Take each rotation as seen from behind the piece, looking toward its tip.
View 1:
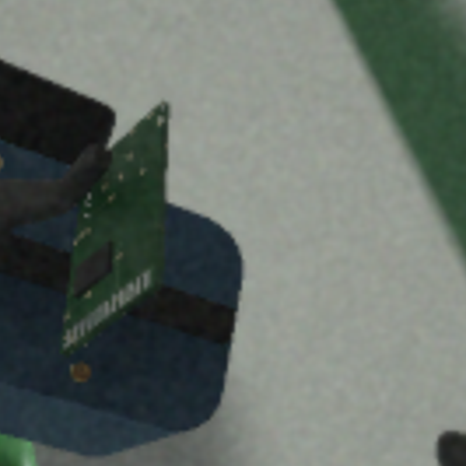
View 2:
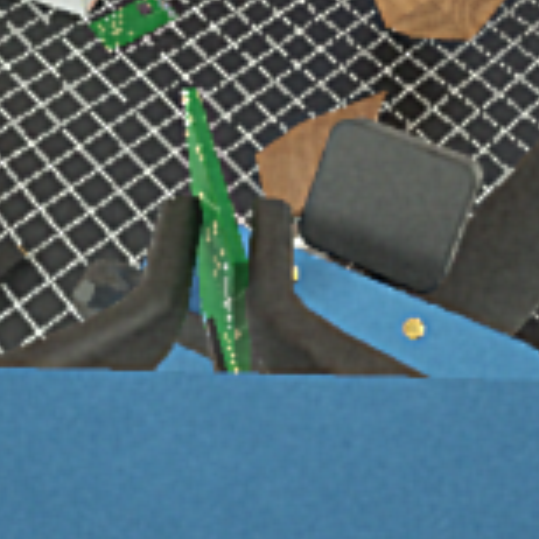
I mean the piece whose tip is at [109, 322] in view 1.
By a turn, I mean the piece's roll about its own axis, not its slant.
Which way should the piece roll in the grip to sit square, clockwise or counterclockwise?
clockwise

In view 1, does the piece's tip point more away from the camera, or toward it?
toward

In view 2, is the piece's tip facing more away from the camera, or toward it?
away
